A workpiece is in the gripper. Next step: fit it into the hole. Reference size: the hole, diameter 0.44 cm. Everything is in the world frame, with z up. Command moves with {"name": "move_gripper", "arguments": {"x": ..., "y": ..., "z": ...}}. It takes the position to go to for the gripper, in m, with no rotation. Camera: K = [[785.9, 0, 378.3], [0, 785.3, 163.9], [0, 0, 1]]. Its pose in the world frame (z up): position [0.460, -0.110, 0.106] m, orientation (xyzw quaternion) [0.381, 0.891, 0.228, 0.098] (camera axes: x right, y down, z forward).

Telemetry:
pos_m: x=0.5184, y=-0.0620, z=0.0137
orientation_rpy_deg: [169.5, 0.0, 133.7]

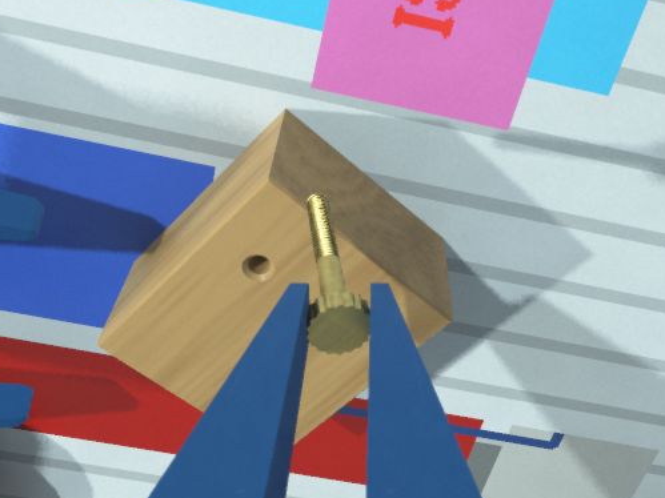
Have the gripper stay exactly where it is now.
{"name": "move_gripper", "arguments": {"x": 0.5184, "y": -0.0620, "z": 0.0137}}

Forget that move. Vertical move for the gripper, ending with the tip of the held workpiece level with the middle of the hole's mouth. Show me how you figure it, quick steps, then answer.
Now at x=0.5184, y=-0.0620, z=0.0137
Move by x=0.0000, y=0.0000, z=-0.0016
x: 0.5184 + 0.0000 = 0.5184
y: -0.0620 + 0.0000 = -0.0620
z: 0.0137 - 0.0016 = 0.0121
=> {"name": "move_gripper", "arguments": {"x": 0.5184, "y": -0.0620, "z": 0.0121}}
